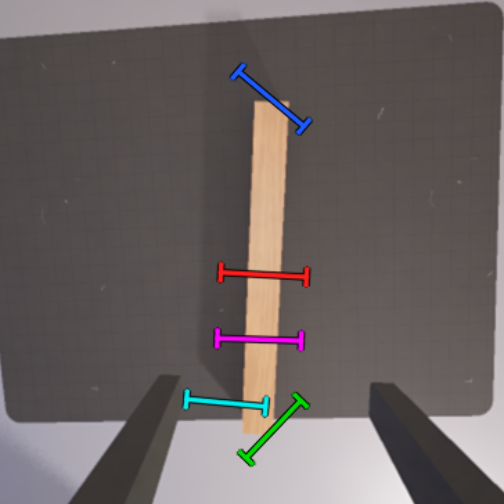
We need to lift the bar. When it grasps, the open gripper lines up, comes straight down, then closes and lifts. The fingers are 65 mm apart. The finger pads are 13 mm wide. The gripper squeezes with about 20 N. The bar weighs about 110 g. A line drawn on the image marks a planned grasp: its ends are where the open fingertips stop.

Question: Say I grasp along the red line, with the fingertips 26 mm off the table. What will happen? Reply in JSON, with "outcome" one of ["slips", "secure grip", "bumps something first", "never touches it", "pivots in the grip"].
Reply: {"outcome": "secure grip"}
